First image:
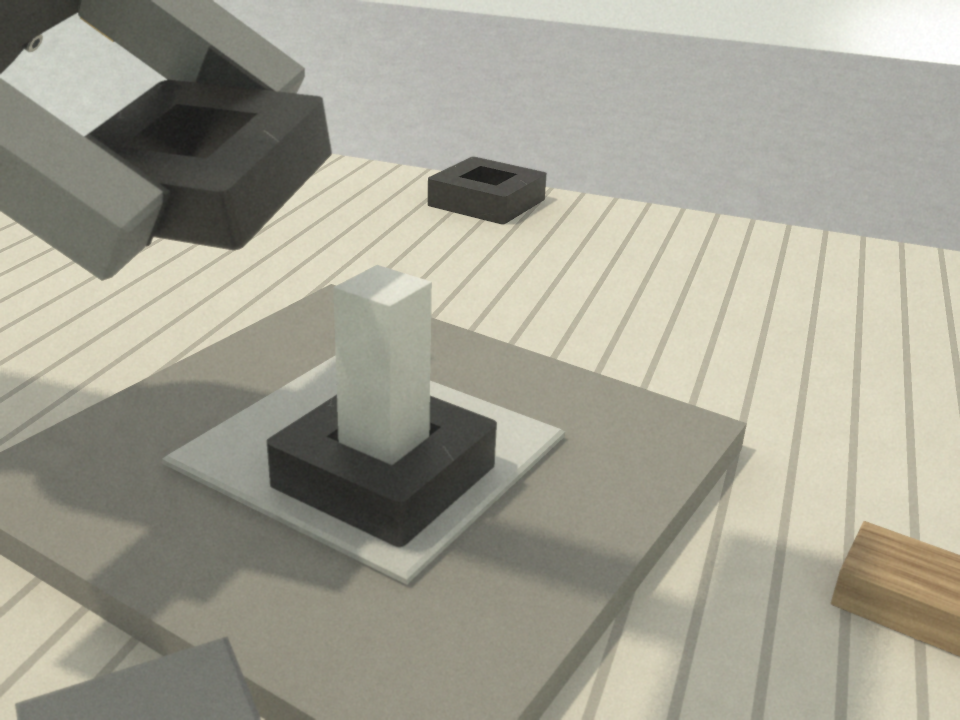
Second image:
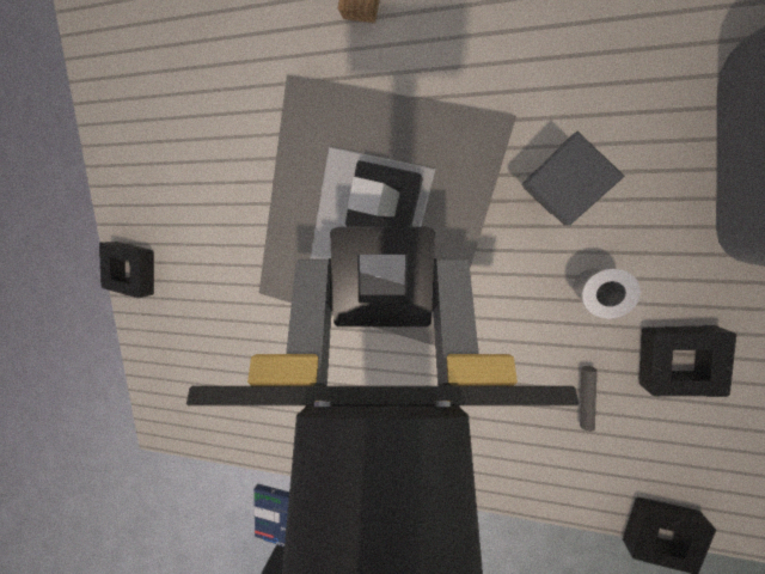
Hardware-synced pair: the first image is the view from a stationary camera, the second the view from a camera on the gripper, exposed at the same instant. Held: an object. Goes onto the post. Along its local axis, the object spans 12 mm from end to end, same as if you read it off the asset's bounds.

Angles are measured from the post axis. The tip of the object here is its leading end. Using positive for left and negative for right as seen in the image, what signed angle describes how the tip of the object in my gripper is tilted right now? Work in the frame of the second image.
12°

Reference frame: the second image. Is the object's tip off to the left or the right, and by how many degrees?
The left, 12°

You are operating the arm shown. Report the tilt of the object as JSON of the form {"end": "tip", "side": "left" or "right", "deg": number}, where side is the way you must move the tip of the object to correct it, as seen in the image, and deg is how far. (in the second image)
{"end": "tip", "side": "right", "deg": 12}

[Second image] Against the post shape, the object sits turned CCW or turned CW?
CCW

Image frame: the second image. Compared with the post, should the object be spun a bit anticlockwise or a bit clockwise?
clockwise

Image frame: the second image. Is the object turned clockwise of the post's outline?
No.

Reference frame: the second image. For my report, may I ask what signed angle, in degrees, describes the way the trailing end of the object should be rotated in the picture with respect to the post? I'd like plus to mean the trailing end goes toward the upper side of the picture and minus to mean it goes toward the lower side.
+2°

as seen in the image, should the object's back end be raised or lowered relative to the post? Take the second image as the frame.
it should be raised.

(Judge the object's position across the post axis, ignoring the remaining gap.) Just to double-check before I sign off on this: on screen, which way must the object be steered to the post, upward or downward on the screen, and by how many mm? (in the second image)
Upward, 32.3 mm

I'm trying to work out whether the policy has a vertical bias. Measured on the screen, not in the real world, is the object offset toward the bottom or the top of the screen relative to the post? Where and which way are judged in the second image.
Bottom

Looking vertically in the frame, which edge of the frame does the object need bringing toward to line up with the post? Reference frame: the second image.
The top edge

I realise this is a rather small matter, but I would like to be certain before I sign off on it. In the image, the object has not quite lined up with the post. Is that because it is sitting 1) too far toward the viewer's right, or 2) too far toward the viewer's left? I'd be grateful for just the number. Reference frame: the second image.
1

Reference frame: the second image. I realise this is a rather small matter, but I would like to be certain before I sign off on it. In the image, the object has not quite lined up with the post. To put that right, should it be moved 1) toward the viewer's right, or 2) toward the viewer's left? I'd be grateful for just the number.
2
